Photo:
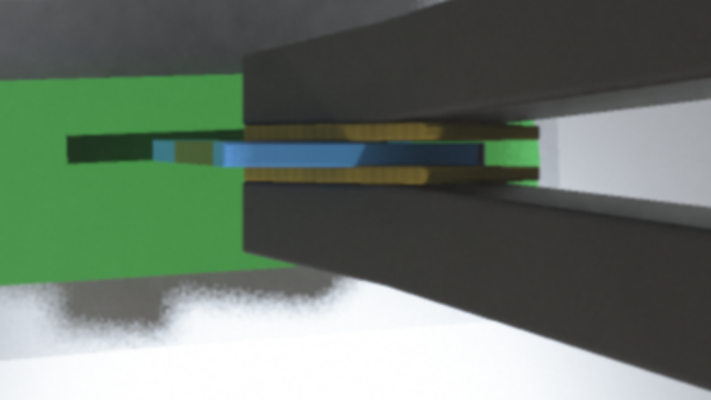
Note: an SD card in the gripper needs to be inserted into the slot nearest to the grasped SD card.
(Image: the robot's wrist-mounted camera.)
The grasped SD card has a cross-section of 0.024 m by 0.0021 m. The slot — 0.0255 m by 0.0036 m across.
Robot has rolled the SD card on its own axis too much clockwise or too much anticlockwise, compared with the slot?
clockwise
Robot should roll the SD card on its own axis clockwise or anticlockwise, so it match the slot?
anticlockwise
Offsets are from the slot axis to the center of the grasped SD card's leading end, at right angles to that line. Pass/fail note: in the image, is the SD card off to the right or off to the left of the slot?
Off to the right
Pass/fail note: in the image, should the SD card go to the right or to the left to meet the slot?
To the left
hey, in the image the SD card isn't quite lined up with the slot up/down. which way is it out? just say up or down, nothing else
down
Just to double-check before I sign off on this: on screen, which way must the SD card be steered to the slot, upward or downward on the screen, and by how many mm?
Upward, 0.7 mm
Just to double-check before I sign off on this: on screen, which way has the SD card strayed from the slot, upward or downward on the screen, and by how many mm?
Downward, 0.7 mm
